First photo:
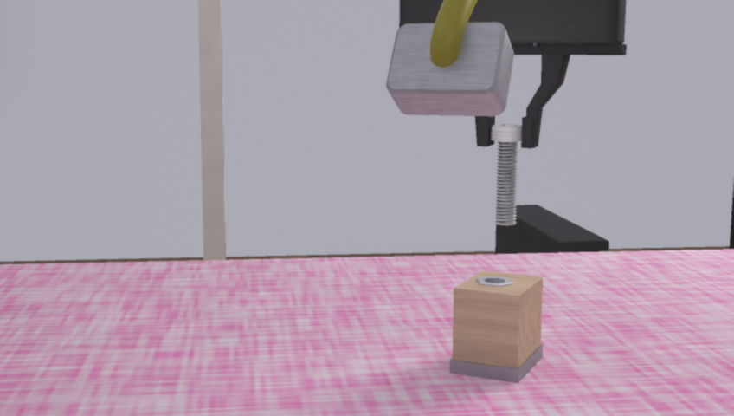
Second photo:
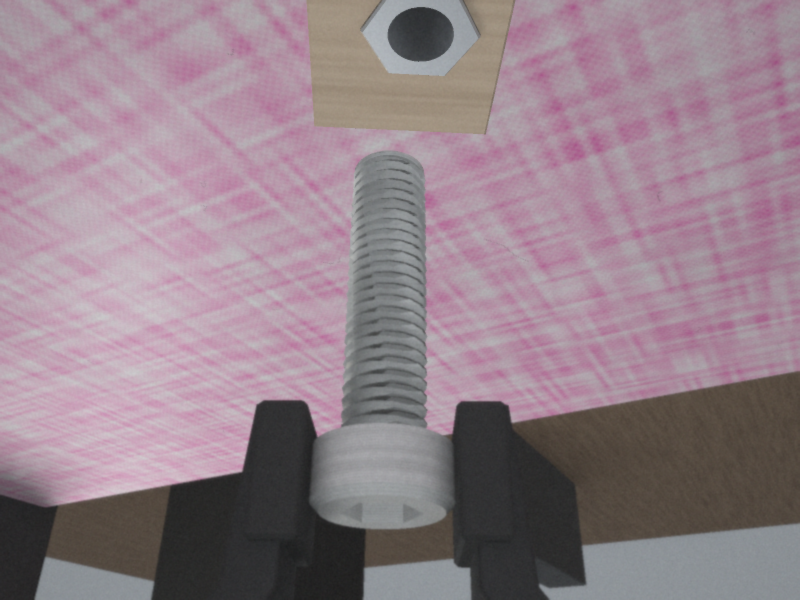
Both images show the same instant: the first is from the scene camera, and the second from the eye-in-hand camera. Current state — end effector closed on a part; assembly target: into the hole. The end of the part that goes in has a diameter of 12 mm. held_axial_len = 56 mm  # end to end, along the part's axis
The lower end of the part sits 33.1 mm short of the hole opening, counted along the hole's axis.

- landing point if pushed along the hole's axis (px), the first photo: (504, 281)
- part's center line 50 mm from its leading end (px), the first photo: (508, 135)
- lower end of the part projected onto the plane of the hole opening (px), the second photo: (392, 38)
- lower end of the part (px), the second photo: (389, 172)
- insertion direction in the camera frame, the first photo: [0.00, 0.99, 0.15]
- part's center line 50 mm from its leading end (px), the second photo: (383, 467)
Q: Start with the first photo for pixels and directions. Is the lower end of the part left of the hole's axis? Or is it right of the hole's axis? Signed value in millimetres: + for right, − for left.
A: 5.3
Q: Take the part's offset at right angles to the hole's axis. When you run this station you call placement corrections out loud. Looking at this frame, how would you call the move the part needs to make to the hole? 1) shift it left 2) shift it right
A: 1
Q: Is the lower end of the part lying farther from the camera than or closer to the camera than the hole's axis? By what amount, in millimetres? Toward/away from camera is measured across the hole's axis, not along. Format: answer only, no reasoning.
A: closer, 0.6 mm
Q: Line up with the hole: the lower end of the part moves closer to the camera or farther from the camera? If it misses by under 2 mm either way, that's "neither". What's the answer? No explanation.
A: neither
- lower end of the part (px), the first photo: (505, 223)
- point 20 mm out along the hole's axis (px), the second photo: (421, 112)
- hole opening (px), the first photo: (494, 280)
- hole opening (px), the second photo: (420, 35)
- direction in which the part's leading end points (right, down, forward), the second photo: [0.01, -0.86, 0.51]
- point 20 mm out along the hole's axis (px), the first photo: (495, 246)
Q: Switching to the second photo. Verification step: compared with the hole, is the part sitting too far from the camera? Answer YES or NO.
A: YES
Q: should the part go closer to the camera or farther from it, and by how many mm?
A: closer to the camera, 0.6 mm
